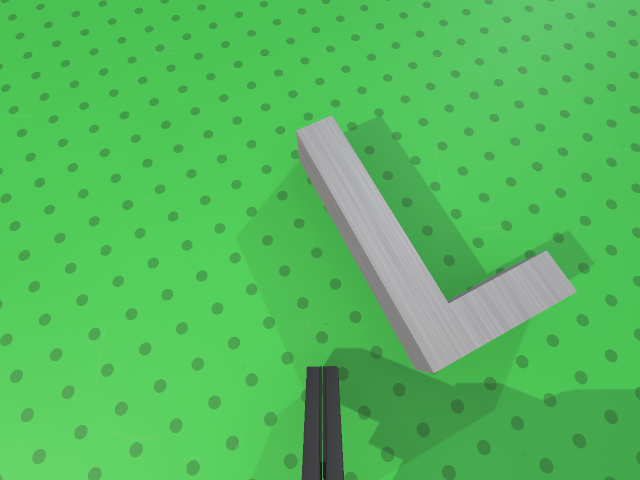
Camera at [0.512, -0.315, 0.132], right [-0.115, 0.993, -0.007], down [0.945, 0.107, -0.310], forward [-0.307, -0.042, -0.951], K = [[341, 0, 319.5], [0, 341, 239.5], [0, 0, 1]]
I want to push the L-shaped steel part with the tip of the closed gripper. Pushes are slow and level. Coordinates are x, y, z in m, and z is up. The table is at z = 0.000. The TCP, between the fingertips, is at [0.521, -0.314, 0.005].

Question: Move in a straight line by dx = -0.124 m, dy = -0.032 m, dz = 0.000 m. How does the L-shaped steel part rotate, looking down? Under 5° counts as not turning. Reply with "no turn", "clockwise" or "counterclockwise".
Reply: no turn

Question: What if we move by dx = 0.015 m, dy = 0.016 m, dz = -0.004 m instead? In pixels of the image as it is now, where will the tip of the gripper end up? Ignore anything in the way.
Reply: [364, 431]
